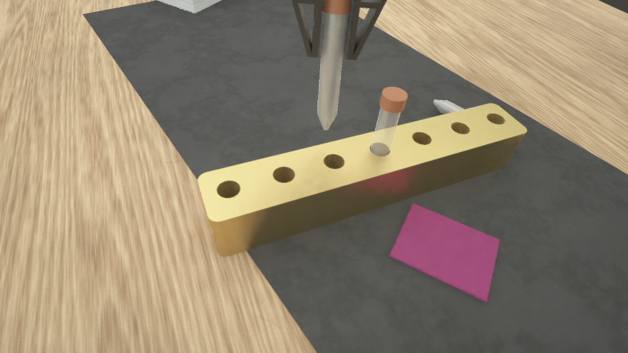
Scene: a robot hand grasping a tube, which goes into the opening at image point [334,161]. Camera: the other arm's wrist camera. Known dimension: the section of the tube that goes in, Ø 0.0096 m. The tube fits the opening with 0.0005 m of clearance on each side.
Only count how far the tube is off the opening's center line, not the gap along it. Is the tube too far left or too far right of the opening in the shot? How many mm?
Left, 6.3 mm
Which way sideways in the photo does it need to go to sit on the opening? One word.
right
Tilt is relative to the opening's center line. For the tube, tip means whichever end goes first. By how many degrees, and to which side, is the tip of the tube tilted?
1.7° to the right
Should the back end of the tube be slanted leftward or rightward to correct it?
It should be slanted rightward.
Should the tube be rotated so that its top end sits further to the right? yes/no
yes
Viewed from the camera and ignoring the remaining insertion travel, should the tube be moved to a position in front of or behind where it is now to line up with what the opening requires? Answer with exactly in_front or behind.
in_front
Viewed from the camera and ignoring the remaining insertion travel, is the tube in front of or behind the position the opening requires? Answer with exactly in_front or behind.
behind
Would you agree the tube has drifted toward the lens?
No
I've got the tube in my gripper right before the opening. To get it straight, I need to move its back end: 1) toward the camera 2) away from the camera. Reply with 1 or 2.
1
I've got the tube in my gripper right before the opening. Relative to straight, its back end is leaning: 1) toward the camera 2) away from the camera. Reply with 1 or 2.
2
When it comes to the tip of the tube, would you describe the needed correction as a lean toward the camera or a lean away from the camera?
Away
